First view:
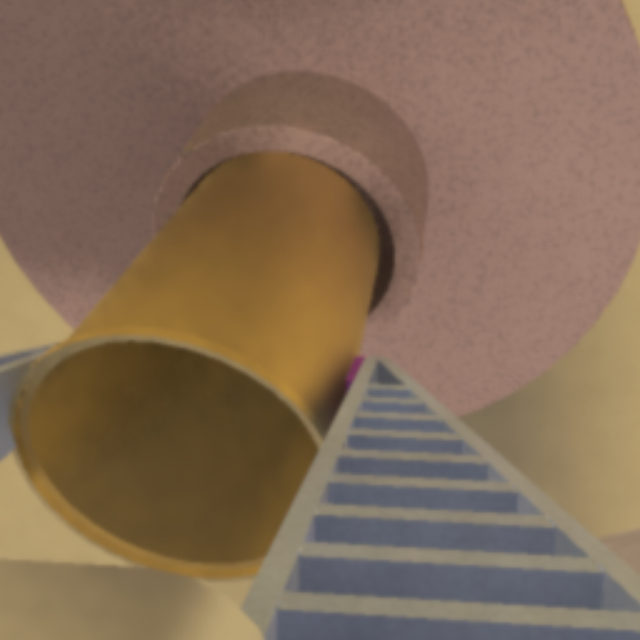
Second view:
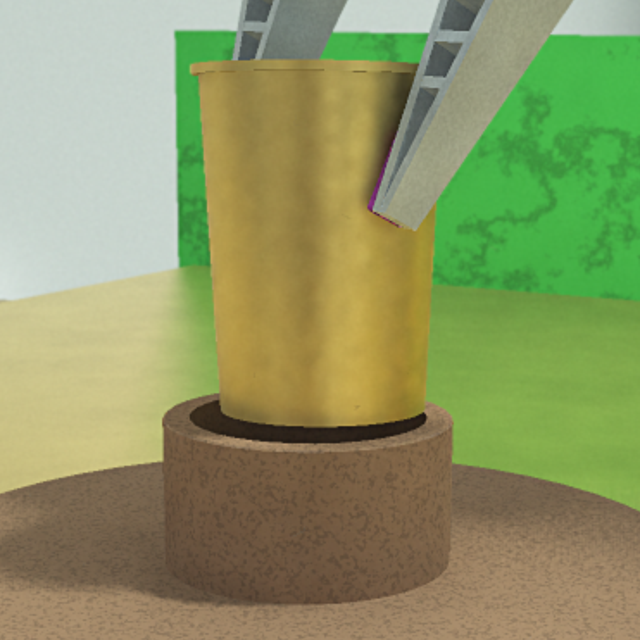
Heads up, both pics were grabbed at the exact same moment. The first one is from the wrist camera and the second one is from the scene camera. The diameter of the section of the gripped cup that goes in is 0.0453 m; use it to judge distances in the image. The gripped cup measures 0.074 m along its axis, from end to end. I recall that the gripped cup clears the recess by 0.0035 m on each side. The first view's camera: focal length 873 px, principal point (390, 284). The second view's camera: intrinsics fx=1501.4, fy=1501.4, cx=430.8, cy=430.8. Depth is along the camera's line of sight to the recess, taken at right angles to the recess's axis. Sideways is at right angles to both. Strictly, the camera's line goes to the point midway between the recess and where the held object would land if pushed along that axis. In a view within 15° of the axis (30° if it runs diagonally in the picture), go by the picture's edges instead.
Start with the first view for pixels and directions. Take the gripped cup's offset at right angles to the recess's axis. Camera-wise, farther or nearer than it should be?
Nearer

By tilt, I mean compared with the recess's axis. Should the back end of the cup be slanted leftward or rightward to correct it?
It should be slanted rightward.

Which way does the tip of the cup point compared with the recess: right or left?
Right

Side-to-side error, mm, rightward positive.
-1.3 mm

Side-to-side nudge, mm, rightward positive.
1.3 mm
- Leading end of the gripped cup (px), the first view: (283, 240)
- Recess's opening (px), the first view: (284, 251)
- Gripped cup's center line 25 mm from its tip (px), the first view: (253, 301)
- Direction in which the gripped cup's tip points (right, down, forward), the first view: [0.14, -0.55, 0.82]
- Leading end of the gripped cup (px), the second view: (323, 408)
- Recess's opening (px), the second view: (309, 415)
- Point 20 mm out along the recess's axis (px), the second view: (309, 326)
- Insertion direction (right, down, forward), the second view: [-0.02, 0.97, 0.23]
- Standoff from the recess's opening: 1.2 mm
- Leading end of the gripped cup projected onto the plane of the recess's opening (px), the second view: (323, 413)
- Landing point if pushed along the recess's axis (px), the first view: (284, 237)
